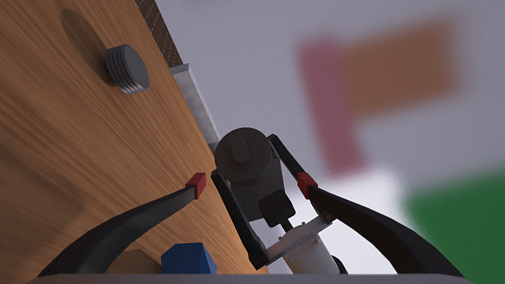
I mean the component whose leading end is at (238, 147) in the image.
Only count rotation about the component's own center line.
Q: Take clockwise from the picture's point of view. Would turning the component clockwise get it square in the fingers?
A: No
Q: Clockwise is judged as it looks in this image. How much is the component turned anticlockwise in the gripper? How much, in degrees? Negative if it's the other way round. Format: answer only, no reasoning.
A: -15.3
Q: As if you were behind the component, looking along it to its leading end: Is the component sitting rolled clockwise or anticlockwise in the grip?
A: Anticlockwise
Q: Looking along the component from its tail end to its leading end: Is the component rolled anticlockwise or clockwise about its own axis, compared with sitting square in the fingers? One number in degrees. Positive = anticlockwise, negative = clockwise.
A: 15.3
